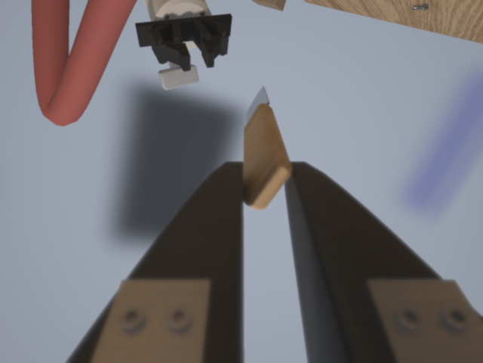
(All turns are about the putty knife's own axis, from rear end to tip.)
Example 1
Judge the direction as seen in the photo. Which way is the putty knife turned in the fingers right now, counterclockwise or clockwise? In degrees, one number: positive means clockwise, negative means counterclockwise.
31
